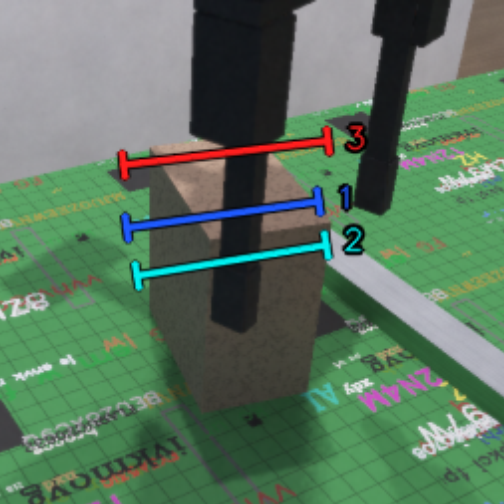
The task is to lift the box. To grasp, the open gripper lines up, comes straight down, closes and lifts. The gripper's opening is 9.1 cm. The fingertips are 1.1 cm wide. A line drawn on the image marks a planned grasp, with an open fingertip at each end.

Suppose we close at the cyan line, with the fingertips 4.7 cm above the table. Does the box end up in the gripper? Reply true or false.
true
